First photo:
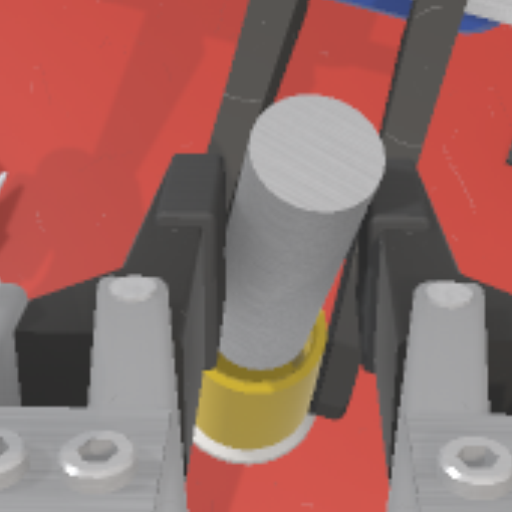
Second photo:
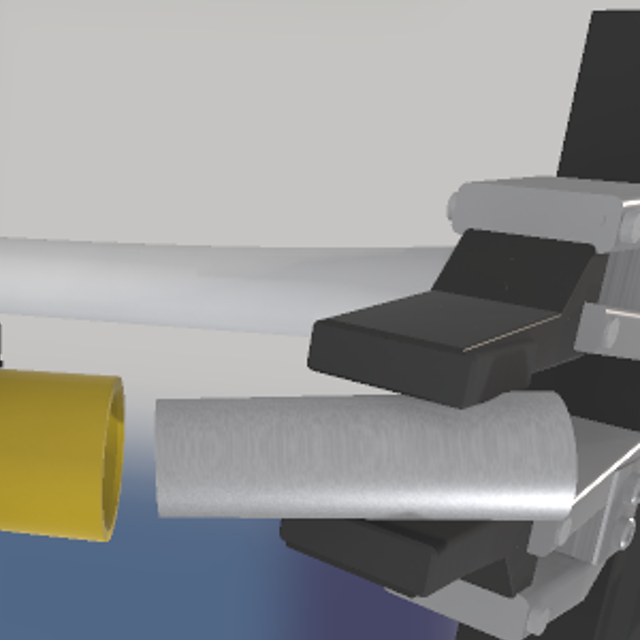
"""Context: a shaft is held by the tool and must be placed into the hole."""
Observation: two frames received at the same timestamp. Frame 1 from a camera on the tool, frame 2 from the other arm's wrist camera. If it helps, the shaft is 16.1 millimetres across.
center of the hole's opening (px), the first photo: [255, 327]
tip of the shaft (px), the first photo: [258, 320]
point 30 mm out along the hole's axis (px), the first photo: [269, 226]
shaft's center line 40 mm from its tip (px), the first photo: [304, 188]
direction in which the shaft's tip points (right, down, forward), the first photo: [-0.18, 0.47, 0.87]
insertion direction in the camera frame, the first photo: [-0.10, 0.52, 0.85]
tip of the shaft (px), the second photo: [158, 457]
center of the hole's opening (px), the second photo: [113, 458]
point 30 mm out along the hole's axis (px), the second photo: [347, 479]
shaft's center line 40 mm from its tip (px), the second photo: [479, 455]
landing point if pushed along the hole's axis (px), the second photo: [115, 454]
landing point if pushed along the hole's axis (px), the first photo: [255, 337]
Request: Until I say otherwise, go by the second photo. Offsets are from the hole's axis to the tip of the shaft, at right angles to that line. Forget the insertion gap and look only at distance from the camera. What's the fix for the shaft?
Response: Move it toward the camera.
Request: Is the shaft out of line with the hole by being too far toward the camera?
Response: No
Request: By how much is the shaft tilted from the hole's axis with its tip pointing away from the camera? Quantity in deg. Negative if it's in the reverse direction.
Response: -2
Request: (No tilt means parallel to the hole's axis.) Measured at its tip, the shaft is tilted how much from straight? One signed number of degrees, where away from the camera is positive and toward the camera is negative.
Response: -2°
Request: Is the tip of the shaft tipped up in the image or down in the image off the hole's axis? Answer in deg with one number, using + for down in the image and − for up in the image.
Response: 5
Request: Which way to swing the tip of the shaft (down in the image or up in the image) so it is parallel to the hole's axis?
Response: up
